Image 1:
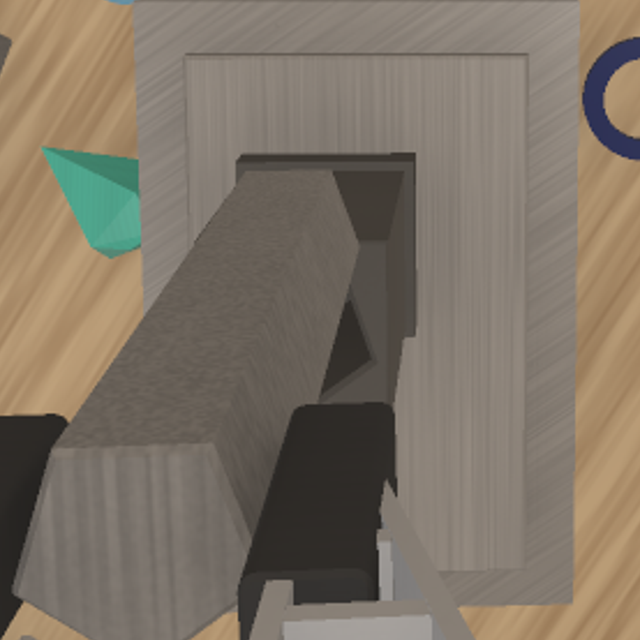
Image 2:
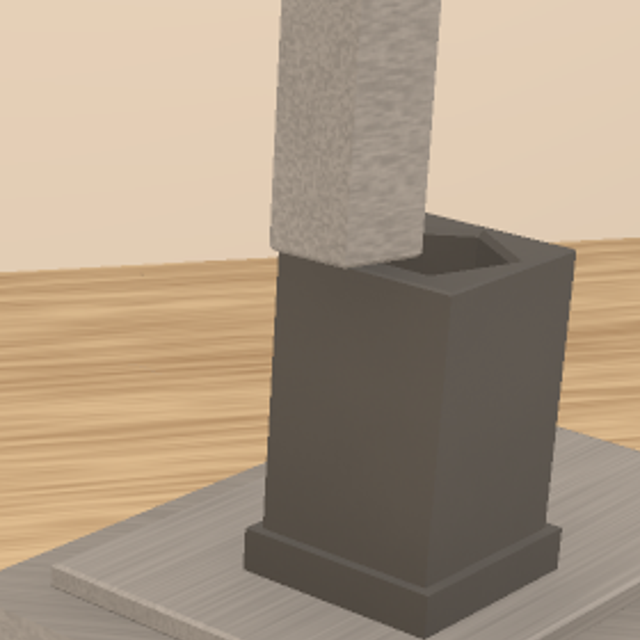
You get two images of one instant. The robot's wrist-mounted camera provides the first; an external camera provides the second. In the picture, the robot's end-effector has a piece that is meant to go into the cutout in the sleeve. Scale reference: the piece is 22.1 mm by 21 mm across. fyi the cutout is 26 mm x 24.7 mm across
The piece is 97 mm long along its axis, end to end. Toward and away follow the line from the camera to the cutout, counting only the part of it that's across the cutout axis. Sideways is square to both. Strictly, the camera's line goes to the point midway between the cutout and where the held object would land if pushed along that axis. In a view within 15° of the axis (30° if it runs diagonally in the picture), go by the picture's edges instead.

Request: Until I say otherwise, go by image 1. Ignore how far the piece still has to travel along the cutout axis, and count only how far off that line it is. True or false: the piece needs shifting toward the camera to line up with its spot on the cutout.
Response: False

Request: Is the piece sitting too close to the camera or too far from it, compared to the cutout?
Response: Too close

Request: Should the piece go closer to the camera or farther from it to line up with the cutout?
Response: Farther
